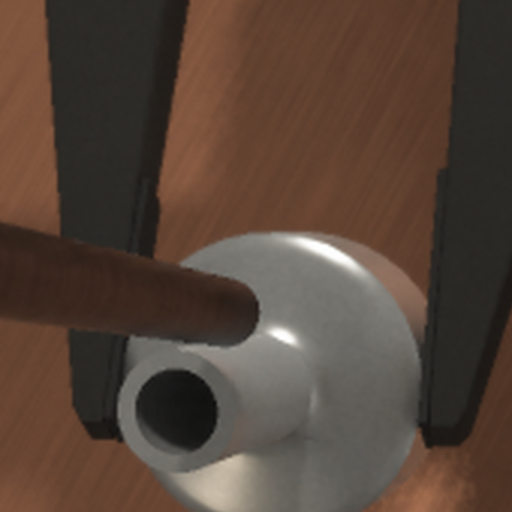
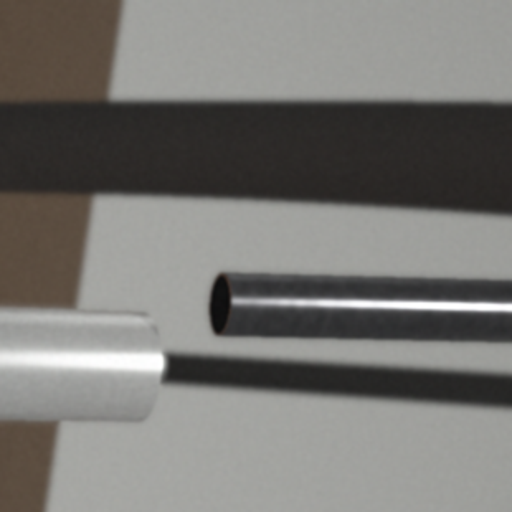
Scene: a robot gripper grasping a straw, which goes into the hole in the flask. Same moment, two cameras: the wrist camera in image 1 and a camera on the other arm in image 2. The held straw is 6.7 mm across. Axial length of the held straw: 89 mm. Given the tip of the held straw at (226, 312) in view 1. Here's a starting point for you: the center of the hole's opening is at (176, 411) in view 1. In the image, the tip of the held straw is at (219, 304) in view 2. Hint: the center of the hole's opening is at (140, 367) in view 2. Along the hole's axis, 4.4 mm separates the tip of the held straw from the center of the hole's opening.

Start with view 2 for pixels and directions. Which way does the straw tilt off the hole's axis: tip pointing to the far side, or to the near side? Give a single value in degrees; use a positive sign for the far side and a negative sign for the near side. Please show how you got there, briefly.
Tip at (219, 304)
20 mm back along its center line: (408, 309)
If it were straight, that would be at (398, 311)
The difference has a component of 10.5 px to the near side
At about 5.93 px/mm, that's 10.5 / 5.93 = 1.8 mm
Its tail end leans asin(1.8 / 20) = 5° that way, so its tip points to the far side
Answer: +5
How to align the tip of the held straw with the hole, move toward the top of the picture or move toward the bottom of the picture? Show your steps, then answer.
Tip at (219, 304), hole at (140, 367)
Gap along the axis ≈ 4.4 mm
Pushed straight in, it lands at (179, 303)
Its miss has a component of 65.2 px toward the top of the picture
Scale that way ≈ 9.45 px/mm
Offset = 65.2 / 9.45 = 6.9 mm
Answer: down
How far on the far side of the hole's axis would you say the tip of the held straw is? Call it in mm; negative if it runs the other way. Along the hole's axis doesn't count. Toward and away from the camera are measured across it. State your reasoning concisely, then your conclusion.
View 2: tip at (219, 304), hole at (140, 367)
View 1: tip at (226, 312), hole at (176, 411)
Let g be the gap along the axis, d the offset away from view 2's camera, and s the offset downward in view 2
s ≈ -6.9 mm
In view 2 it looks 7.7 mm out along the axis: 0.93 g - 0.36 d - 0.01 s = 7.7
In view 1 it looks -7.8 mm across the axis (down is positive): 0.97 d - 0.24 s = -7.8
Solving: g = 4.4 mm, d = -9.7 mm
Answer: -9.7
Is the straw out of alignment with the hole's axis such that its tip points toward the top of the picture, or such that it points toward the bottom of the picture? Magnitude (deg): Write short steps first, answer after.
Tip at (219, 304)
20 mm back along its center line: (408, 309)
If it were straight, that would be at (398, 311)
The difference has a component of 1.9 px toward the top of the picture
At about 9.67 px/mm, that's 1.9 / 9.67 = 0.2 mm
Its tail end leans asin(0.2 / 20) = 1° that way, so its tip points toward the bottom of the picture
Answer: 1 deg down
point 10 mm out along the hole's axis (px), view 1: (143, 420)
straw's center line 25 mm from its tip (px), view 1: (143, 297)
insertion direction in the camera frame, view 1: [0.40, -0.05, 0.92]
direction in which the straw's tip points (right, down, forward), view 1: [0.39, 0.04, 0.92]
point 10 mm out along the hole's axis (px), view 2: (224, 369)
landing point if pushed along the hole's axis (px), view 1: (238, 311)
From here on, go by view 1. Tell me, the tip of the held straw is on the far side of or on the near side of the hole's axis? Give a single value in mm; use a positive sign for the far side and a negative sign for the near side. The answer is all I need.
-8.4
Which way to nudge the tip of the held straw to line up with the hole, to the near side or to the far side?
far side
